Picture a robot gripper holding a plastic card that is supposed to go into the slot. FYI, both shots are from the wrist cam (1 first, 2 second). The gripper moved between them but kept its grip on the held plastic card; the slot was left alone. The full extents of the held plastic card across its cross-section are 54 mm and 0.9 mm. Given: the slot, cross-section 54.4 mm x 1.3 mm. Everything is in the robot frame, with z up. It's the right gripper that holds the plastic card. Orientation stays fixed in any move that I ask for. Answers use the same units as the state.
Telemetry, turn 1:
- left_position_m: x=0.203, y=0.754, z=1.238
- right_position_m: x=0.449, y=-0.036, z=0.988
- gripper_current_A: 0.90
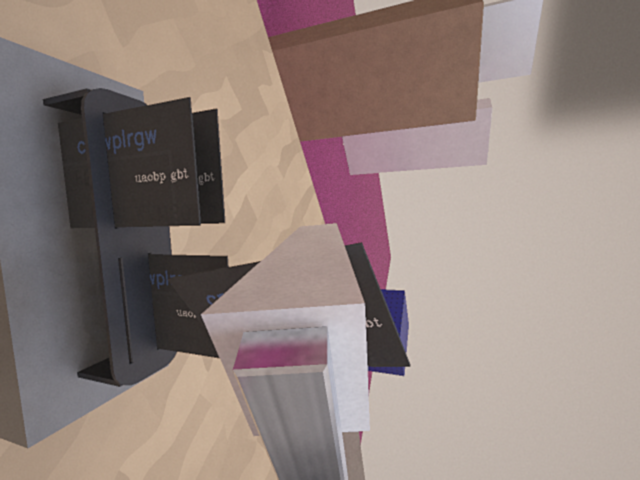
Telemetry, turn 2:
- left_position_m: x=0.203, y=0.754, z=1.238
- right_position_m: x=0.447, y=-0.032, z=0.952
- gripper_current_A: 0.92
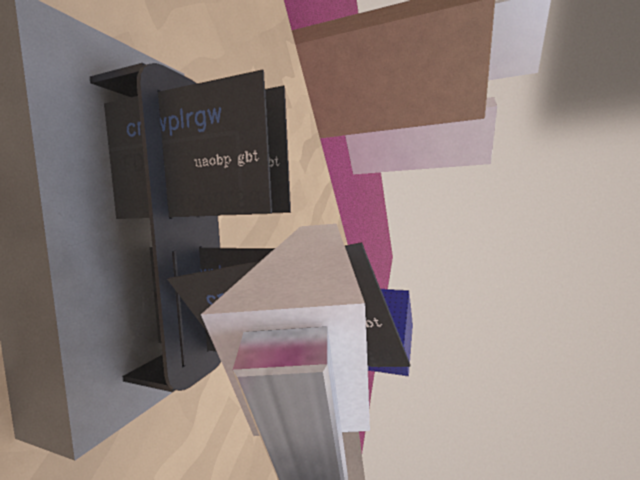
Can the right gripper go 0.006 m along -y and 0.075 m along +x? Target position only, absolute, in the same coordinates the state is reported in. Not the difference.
x=0.522, y=-0.038, z=0.952
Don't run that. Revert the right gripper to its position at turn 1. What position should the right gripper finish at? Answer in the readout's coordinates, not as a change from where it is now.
x=0.449, y=-0.036, z=0.988
